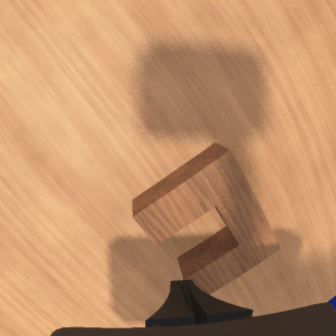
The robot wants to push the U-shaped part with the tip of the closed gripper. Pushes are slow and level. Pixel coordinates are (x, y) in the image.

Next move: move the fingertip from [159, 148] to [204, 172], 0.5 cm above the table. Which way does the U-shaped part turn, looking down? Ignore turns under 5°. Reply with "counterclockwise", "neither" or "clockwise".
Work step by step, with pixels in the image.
In the image, it goes mostly right.
The center of mass is at [215, 221]. Projected to the push's height, it's at [211, 216].
The push's line passes above the center of mass.
Pushing right, above the center of mass, turns it clockwise.
Answer: clockwise
